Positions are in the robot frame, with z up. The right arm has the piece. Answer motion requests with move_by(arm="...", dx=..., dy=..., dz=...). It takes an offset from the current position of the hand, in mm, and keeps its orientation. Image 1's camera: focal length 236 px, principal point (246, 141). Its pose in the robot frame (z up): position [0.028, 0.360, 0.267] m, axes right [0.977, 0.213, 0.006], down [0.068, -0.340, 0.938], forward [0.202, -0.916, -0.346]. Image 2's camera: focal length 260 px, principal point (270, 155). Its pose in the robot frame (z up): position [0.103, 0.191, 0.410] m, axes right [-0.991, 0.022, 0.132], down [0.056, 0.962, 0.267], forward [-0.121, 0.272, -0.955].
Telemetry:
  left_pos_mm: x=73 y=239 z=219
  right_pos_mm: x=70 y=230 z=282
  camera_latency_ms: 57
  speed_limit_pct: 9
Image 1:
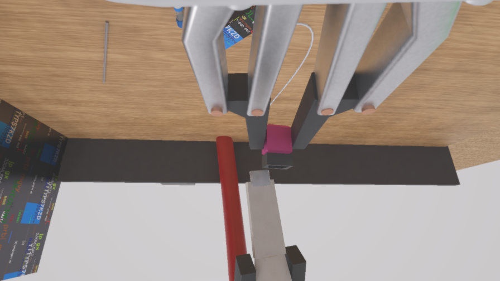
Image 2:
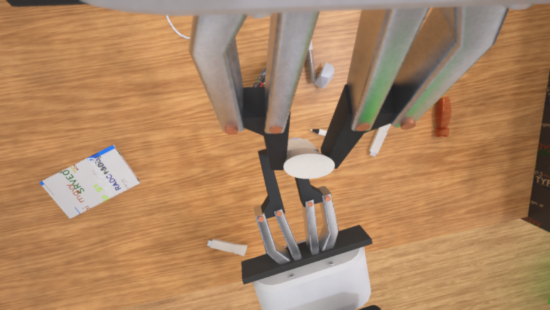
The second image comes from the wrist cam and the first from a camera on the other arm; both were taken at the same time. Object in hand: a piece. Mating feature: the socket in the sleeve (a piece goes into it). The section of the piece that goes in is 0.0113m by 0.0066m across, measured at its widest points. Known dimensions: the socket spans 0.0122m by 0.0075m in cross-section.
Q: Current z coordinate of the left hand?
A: 219
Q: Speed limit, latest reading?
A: 9%
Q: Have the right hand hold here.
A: move_by(arm="right", dx=0, dy=0, dz=0)
